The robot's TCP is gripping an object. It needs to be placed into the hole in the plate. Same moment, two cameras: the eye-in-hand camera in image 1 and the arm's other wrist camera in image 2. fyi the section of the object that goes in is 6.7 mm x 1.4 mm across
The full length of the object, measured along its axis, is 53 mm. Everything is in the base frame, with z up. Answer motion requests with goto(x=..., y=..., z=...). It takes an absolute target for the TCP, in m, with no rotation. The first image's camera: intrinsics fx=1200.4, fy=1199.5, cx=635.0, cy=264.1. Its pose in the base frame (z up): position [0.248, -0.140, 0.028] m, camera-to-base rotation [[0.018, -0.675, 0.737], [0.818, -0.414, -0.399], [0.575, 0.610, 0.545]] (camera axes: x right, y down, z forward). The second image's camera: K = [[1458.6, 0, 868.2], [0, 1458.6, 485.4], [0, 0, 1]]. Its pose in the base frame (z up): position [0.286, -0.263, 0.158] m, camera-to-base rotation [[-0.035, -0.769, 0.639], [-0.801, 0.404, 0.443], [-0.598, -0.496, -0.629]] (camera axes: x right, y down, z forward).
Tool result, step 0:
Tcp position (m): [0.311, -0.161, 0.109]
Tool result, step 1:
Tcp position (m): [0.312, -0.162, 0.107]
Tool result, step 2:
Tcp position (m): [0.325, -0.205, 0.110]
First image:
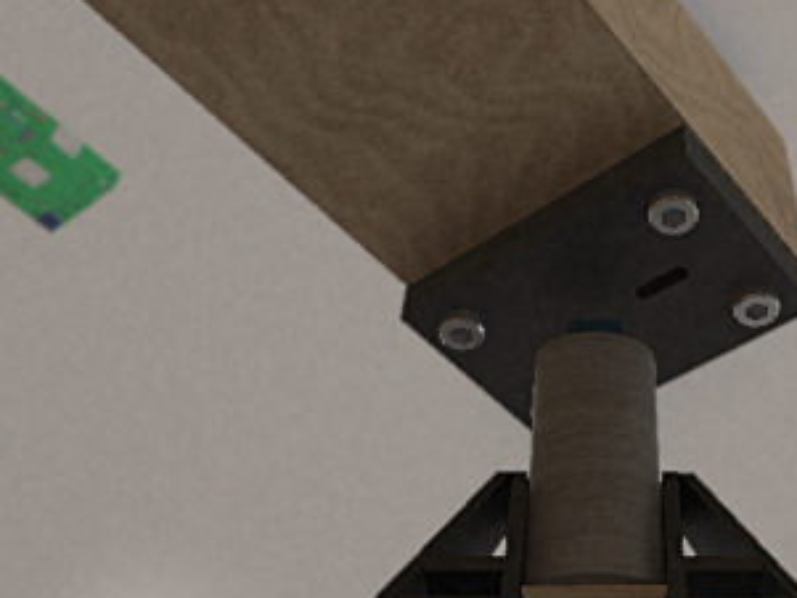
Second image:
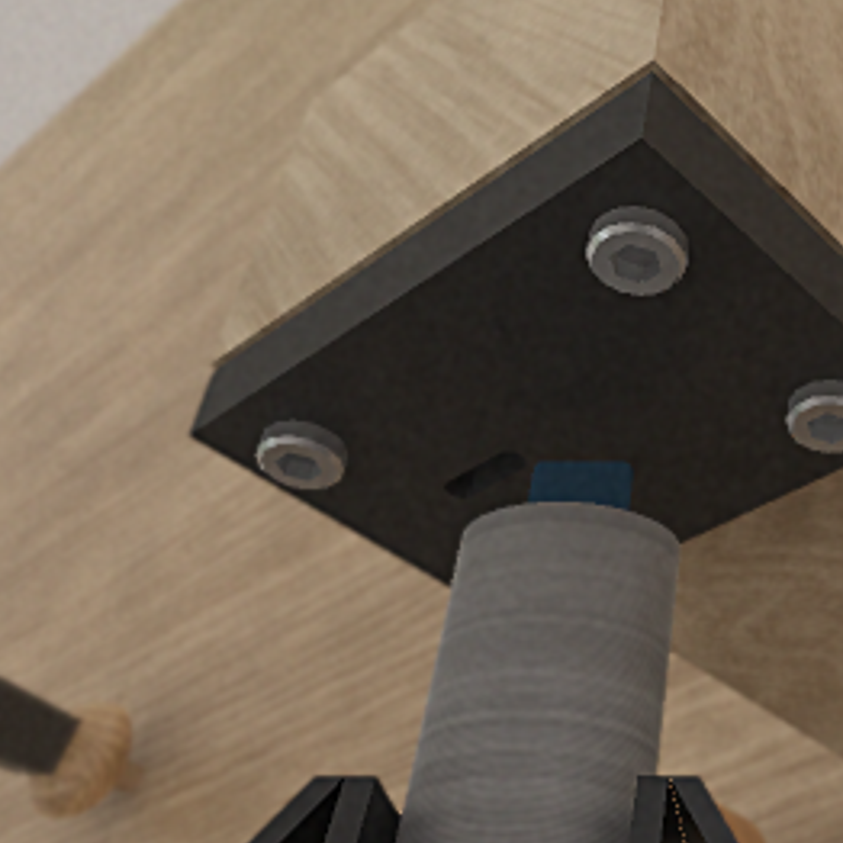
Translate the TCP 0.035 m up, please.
goto(x=0.325, y=-0.205, z=0.145)
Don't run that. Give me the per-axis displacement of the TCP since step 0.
[0.014, -0.044, 0.001]
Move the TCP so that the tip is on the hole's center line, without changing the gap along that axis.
goto(x=0.325, y=-0.196, z=0.111)
